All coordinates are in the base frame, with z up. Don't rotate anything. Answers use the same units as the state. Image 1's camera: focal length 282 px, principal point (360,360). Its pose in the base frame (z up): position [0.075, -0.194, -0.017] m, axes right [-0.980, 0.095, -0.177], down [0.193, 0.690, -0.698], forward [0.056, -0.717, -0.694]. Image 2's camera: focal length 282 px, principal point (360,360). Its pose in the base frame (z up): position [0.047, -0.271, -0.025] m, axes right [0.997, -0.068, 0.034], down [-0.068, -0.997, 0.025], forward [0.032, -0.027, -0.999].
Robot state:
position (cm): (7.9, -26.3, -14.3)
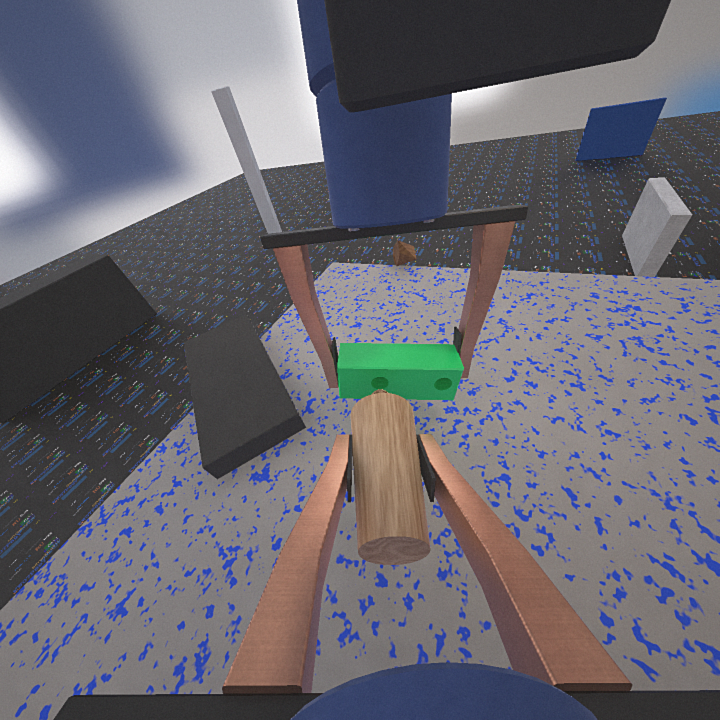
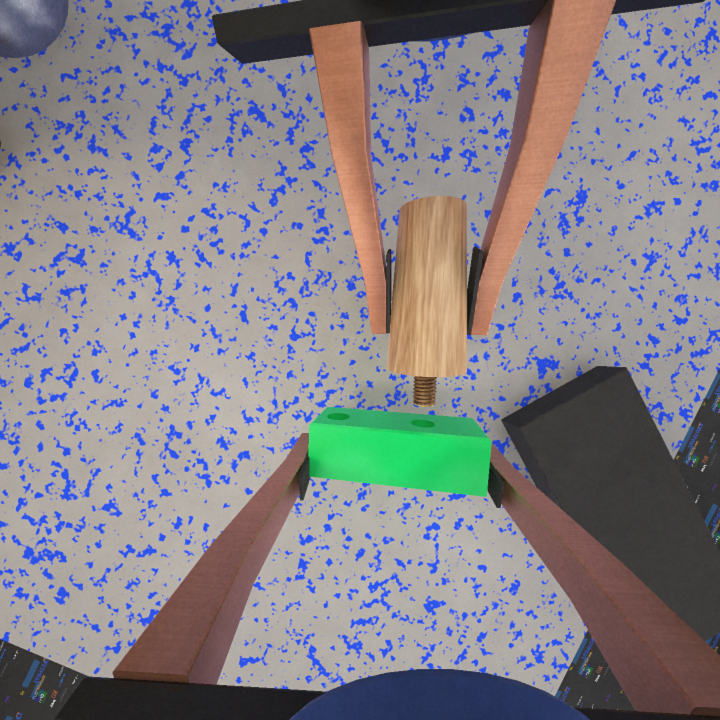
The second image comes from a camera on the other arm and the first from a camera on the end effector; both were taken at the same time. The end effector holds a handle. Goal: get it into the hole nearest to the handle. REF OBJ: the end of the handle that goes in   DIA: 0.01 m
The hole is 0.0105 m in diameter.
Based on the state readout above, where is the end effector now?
(7.9, -26.3, -14.3)

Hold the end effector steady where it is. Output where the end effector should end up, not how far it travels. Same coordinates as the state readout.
(7.9, -26.3, -14.3)
